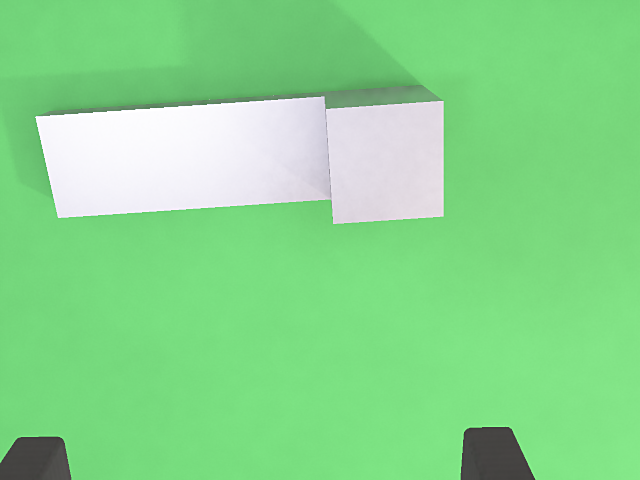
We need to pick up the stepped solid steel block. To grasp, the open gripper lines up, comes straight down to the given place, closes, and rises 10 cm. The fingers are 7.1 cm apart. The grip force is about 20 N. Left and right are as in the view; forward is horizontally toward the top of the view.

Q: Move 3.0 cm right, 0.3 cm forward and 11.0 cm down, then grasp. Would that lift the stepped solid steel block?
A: No.

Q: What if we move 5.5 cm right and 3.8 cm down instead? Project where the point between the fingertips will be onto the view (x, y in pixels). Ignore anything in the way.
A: (507, 356)

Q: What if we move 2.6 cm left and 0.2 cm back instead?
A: (125, 478)
